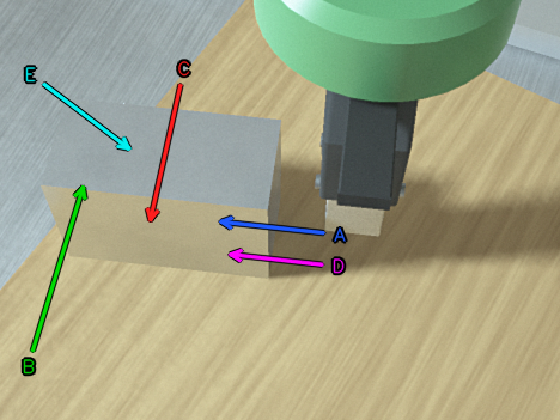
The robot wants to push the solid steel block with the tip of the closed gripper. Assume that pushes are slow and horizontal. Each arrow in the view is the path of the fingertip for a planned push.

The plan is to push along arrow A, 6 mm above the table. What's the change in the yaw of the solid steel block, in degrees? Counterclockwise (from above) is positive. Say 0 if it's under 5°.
0
